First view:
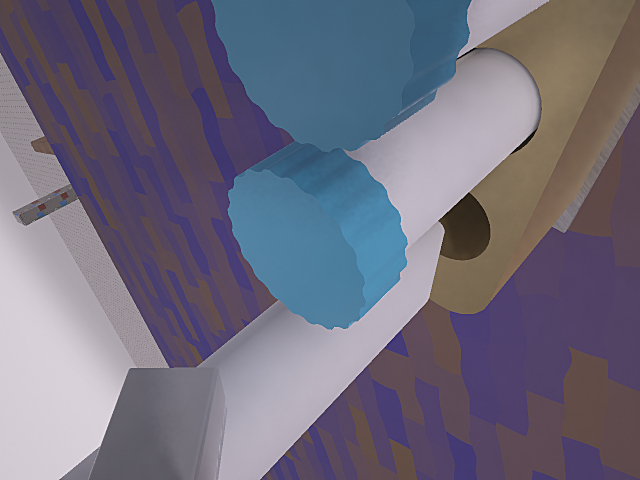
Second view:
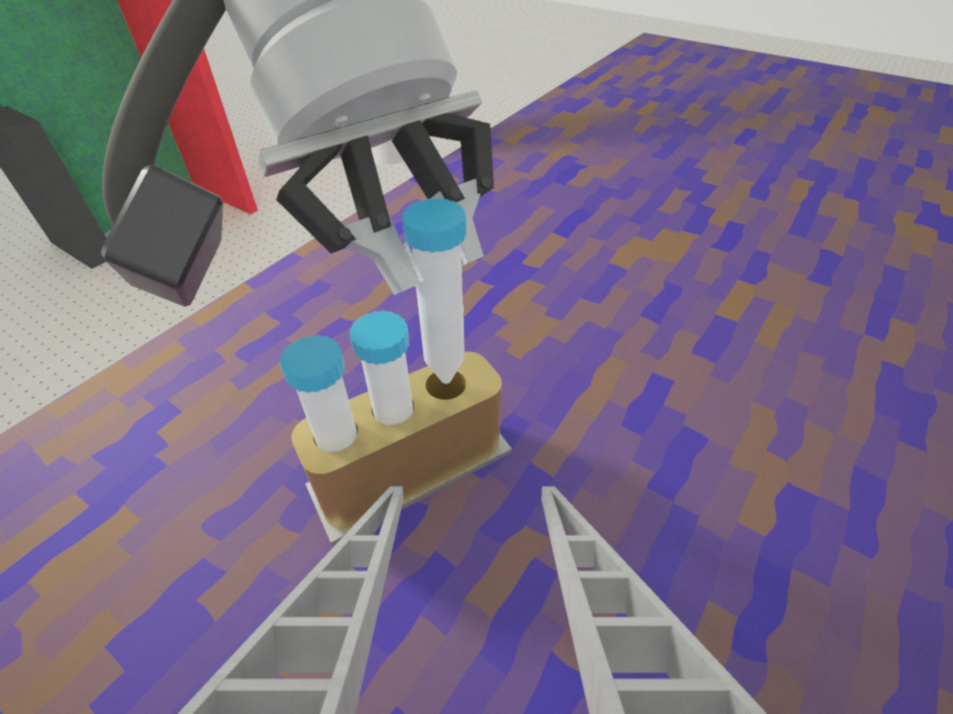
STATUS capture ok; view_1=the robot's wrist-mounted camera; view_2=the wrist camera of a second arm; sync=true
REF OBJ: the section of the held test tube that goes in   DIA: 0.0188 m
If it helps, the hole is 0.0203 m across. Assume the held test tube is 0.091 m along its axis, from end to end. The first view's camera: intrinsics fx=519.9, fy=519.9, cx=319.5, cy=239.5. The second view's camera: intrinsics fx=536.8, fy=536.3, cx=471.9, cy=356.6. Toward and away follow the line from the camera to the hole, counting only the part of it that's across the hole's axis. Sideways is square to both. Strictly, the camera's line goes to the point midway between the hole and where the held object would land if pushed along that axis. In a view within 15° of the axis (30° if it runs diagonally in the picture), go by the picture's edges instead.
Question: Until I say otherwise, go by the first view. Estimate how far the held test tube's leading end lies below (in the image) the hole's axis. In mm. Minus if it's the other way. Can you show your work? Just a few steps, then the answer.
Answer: Leading end at (434, 228), hole at (447, 221)
Gap along the axis ≈ 3.9 mm
Pushed straight in, it lands at (444, 219)
Its miss has a component of 3.0 px toward the top of the picture
Scale that way ≈ 4.61 px/mm
Offset = 3.0 / 4.61 = 0.7 mm
Answer: -0.7
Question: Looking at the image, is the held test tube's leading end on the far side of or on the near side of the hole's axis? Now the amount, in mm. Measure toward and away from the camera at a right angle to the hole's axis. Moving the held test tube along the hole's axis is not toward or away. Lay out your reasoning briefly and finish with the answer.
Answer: The first view: leading end at (434, 228), hole at (447, 221)
The second view: leading end at (446, 379), hole at (445, 384)
Let g be the gap along the axis, d the offset away from the first view's camera, and s the offset downward in the first view
s ≈ -0.7 mm
In the first view it looks 2.9 mm out along the axis: 0.7 g + 0.71 d = 2.9
In the second view it looks 0.3 mm across the axis (right is positive): 1.0 d - 0.08 s = 0.3
Solving: g = 3.9 mm, d = 0.2 mm
Answer: Far side, 0.2 mm
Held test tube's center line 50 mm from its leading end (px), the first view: (269, 382)
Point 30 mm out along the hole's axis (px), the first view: (363, 300)
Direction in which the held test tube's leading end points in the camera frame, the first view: [0.66, -0.51, 0.56]
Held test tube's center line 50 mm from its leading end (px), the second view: (440, 301)
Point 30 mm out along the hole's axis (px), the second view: (442, 340)
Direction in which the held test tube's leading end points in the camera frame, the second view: [0.01, 0.70, 0.72]
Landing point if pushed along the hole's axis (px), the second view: (446, 385)
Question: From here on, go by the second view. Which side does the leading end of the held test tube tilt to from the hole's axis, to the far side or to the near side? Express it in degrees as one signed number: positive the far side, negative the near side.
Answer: 0
